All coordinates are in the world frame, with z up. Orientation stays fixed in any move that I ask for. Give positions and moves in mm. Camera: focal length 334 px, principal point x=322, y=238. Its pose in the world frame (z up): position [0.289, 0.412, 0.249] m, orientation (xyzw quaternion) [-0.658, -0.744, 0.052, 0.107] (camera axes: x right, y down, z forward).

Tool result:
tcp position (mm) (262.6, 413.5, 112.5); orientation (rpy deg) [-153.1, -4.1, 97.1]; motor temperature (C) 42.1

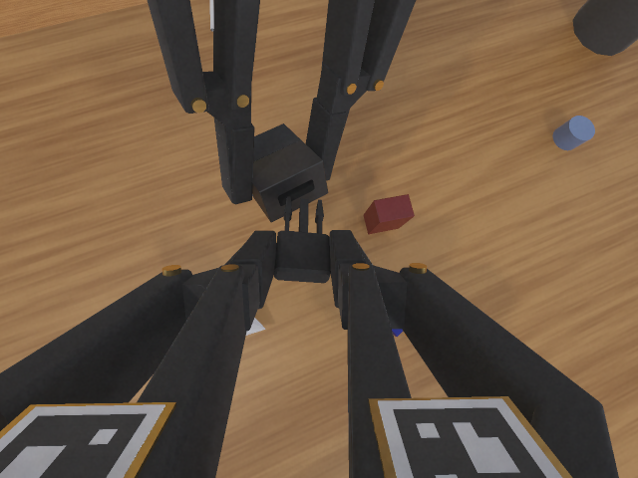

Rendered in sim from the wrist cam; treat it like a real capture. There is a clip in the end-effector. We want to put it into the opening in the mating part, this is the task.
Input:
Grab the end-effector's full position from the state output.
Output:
(262.6, 413.5, 112.5)

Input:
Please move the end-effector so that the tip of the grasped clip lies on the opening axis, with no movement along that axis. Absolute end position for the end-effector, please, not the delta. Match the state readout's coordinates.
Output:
(261.8, 412.3, 114.9)
